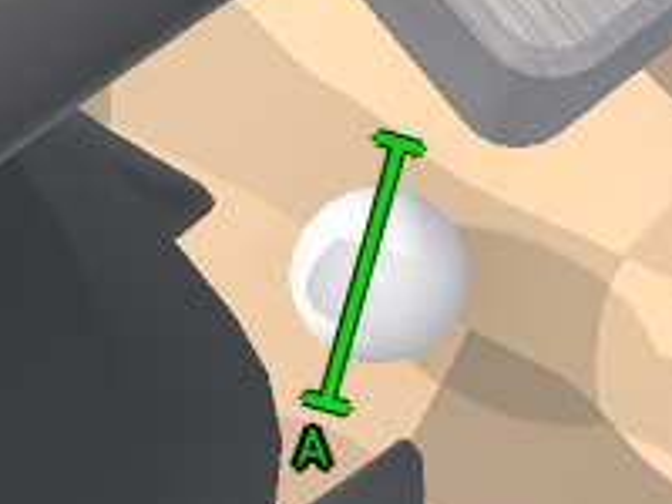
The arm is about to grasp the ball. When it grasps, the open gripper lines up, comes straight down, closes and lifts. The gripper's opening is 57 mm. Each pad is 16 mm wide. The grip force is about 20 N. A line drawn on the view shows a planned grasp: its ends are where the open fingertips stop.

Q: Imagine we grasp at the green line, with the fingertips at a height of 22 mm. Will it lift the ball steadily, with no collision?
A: Yes.
